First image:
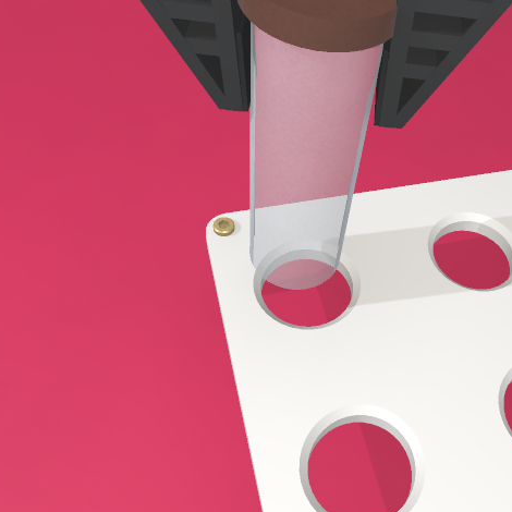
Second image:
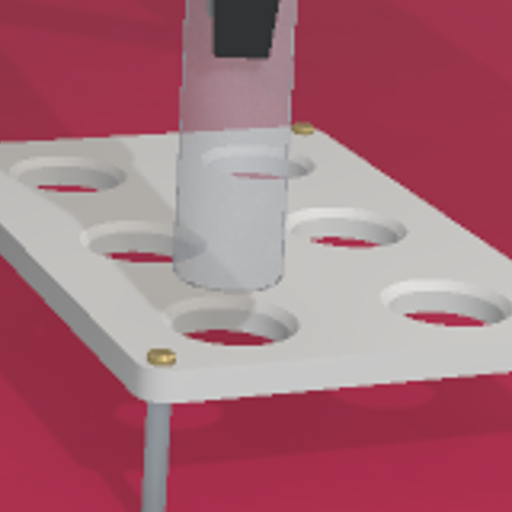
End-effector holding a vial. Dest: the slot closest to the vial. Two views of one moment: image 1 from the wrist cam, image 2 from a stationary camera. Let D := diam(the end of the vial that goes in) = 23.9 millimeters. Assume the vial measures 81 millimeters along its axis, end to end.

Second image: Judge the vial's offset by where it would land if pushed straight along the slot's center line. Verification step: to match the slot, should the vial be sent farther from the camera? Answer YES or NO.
YES
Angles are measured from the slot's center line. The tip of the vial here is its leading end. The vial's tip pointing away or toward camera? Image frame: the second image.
toward
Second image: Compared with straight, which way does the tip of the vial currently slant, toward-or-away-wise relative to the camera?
Toward the camera
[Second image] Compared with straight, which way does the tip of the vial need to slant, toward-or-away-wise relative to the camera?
Away from the camera
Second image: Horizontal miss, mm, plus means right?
-1 mm
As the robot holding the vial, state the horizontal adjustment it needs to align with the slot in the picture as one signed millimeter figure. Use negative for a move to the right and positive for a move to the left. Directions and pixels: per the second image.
-1 mm
